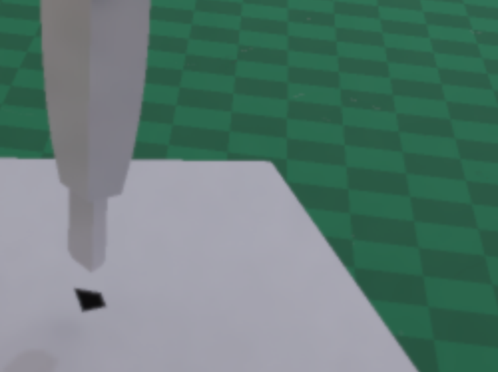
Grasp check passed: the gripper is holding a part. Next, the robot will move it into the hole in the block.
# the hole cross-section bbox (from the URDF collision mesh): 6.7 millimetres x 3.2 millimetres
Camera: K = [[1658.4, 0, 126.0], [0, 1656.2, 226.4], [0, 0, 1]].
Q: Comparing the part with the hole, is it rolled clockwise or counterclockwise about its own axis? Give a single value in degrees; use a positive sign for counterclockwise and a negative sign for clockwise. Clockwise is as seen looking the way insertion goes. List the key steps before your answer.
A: Across its leading end, its midline runs from [81, 265] to [96, 261]
Matched to the hole, that would run from [80, 264] to [97, 263]
So it's rolled about 22° counterclockwise
Final answer: 22

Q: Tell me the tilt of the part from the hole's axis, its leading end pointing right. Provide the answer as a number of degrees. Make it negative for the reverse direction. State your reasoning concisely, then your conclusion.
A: Leading end at [88, 263]
30 mm back along its center line: [93, 59]
If it were straight, that would be at [108, 56]
The difference has a component of 14.1 px left
At about 7.7 px/mm, that's 14.1 / 7.7 = 1.8 mm
Its rear end leans asin(1.8 / 30) = 3° that way, so its leading end points right
Final answer: 3

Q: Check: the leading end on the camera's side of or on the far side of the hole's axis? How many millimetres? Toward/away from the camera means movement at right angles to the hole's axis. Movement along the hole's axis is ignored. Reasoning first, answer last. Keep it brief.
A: Leading end at [88, 263], hole at [90, 299]
Gap along the axis ≈ 7.3 mm
Pushed straight in, it lands at [84, 310]
Its miss has a component of 11.5 px towards the camera
Scale that way ≈ 3.23 px/mm
Offset = 11.5 / 3.23 = 3.6 mm
Final answer: camera's side, 3.6 mm

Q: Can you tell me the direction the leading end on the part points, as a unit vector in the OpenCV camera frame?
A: [-0.03, 0.90, 0.45]

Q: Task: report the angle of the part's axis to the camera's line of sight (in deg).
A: 62 degrees

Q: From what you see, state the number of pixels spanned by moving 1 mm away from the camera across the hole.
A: 3.2
